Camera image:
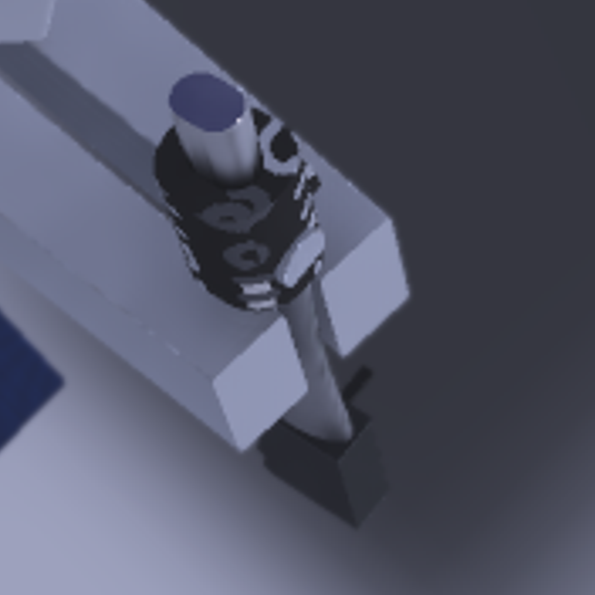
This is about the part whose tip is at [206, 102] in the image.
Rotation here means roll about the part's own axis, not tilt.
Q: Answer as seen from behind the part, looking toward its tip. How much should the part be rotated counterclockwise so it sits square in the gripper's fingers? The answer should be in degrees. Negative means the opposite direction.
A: 8

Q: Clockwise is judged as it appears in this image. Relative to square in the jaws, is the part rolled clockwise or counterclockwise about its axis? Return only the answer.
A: Counterclockwise

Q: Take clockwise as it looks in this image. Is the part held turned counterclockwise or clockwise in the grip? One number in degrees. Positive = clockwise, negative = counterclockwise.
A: -8
